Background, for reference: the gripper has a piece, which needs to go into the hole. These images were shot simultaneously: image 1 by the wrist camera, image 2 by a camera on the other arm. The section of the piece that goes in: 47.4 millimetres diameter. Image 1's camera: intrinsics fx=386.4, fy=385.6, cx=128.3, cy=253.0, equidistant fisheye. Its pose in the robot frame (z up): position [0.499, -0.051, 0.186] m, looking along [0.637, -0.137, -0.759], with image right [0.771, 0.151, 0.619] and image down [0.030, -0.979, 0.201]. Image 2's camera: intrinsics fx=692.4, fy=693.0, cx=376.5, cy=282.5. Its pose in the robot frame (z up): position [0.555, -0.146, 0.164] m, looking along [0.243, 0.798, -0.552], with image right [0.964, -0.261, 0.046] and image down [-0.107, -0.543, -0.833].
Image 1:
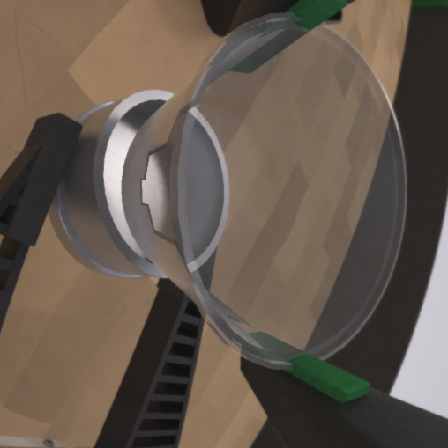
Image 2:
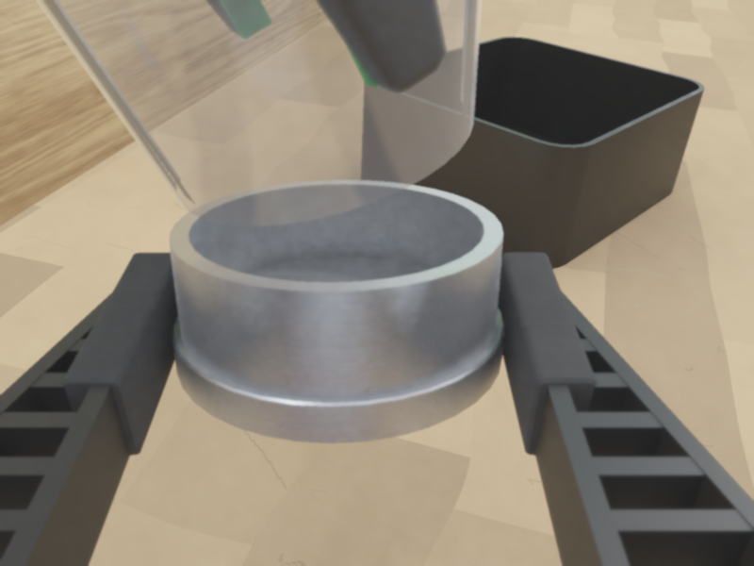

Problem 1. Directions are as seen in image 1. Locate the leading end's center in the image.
(205, 189)
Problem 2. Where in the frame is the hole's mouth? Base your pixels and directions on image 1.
(173, 182)
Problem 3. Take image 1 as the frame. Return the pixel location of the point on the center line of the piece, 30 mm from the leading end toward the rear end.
(292, 191)
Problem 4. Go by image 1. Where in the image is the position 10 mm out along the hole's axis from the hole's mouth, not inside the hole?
(199, 178)
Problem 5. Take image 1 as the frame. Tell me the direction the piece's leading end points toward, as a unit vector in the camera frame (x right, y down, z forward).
[-0.41, -0.15, 0.90]
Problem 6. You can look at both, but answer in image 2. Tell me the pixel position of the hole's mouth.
(337, 223)
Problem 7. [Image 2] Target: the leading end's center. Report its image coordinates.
(322, 144)
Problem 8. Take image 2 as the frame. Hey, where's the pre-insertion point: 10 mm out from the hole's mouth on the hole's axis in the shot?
(336, 166)
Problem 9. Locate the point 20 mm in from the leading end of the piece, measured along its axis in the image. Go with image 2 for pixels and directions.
(285, 14)
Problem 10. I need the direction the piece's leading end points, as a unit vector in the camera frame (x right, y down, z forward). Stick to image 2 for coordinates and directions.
[0.21, 0.80, 0.56]
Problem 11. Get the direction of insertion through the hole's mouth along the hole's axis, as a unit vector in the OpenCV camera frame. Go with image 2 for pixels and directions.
[0.00, 0.91, 0.40]
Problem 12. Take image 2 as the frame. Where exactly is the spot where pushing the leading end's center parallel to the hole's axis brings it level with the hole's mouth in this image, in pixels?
(325, 232)
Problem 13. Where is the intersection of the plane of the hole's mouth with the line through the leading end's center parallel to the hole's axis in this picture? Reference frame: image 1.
(165, 193)
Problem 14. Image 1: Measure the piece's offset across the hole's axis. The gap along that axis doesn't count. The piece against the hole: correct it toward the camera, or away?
away
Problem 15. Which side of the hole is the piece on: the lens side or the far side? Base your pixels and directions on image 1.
the lens side
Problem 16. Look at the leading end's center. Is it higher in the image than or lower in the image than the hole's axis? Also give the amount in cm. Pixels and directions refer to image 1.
Lower, 0.30 cm
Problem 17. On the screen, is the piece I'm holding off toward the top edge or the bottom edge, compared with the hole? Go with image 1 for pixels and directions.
bottom
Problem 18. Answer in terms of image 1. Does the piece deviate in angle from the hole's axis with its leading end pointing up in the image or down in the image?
Up
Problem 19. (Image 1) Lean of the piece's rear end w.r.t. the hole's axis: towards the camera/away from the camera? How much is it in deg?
Towards, 16°
